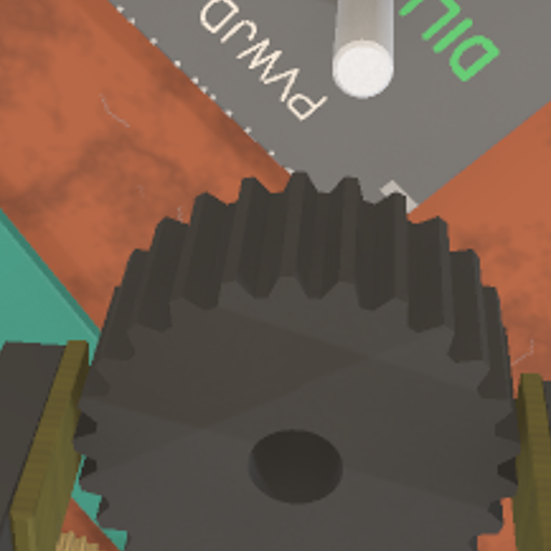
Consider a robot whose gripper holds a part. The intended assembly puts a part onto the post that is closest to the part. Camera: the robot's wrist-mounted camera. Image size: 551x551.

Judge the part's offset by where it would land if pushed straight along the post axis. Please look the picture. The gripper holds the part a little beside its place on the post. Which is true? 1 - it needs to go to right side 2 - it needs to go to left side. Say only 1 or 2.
1

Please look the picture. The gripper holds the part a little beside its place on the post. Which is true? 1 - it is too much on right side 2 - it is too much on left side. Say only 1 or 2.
2

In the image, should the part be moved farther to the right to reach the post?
Yes

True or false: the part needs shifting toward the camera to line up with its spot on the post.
True

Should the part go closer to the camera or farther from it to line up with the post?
Closer
